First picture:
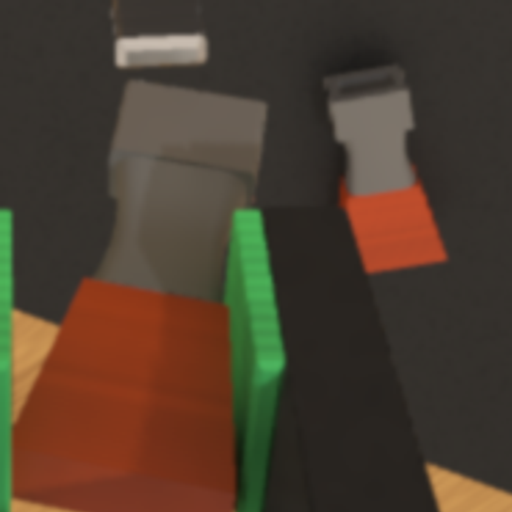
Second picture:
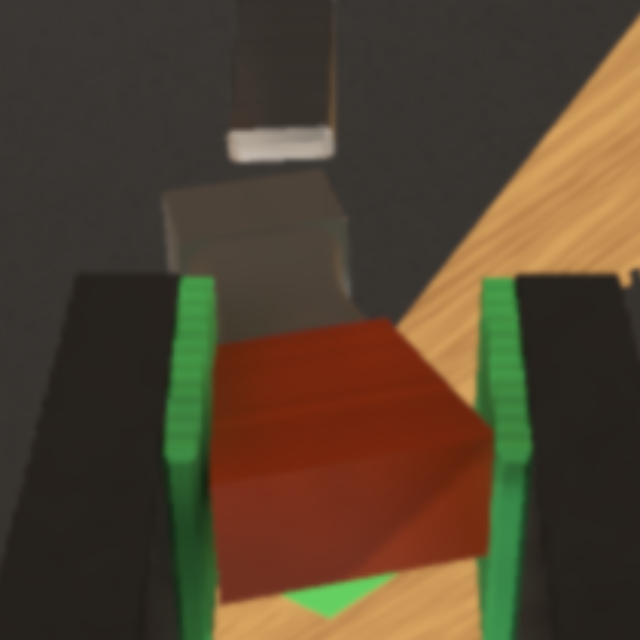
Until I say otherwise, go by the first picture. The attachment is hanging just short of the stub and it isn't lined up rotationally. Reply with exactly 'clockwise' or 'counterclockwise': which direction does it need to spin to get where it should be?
counterclockwise
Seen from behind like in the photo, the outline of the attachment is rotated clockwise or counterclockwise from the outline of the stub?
clockwise
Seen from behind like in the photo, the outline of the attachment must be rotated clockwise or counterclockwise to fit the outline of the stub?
counterclockwise
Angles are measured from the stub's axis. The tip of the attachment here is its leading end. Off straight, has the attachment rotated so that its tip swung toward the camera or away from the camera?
Toward the camera
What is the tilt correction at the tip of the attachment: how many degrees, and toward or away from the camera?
14° away from the camera
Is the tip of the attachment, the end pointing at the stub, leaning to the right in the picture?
Yes
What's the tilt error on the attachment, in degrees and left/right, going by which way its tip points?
15° right
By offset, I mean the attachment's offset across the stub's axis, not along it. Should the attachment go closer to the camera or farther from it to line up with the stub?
Closer
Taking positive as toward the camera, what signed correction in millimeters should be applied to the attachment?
+1.0 mm
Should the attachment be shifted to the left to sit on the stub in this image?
Yes
